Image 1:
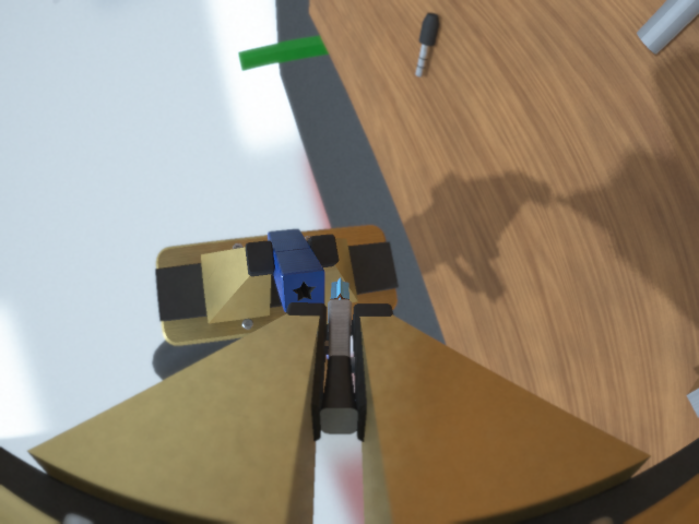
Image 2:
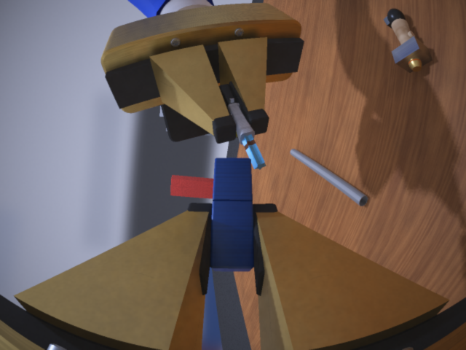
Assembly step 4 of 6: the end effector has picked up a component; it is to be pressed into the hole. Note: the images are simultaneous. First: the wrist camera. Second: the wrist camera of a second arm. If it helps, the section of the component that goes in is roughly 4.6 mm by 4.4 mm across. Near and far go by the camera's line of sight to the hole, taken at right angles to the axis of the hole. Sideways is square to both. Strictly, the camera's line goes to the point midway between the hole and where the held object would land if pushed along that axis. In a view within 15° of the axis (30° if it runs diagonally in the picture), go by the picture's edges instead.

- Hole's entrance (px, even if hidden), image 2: [232, 167]
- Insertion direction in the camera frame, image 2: [-0.01, 0.87, -0.49]
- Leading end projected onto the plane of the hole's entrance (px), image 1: [338, 282]
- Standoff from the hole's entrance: 1.1 mm

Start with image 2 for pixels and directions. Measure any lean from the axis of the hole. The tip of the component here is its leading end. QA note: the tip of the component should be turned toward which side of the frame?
Left

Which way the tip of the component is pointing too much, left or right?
It points too much to the right.
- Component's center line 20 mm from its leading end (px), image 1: [339, 328]

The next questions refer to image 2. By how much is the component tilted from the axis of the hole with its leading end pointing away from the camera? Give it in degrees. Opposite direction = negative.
0

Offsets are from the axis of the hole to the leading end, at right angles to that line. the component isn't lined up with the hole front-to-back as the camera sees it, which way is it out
back, away from the camera
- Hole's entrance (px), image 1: [304, 291]
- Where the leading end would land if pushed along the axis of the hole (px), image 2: [260, 169]
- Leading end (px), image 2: [260, 166]
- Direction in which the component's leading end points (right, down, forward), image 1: [-0.02, -0.41, 0.91]
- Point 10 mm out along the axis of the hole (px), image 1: [313, 312]
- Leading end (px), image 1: [340, 284]
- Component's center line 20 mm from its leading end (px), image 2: [241, 126]
